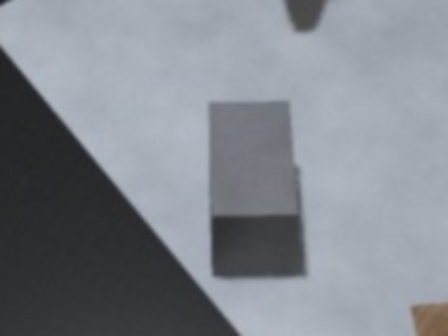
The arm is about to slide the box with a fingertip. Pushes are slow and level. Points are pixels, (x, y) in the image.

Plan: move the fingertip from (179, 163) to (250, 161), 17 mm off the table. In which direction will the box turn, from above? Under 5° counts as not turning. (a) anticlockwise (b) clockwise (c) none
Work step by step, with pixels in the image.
In the image, it goes mostly right.
The center of mass is at (249, 191). Projected to the push's height, it's at (248, 206).
The push's line passes above the center of mass.
Pushing right, above the center of mass, turns it clockwise.
Answer: b
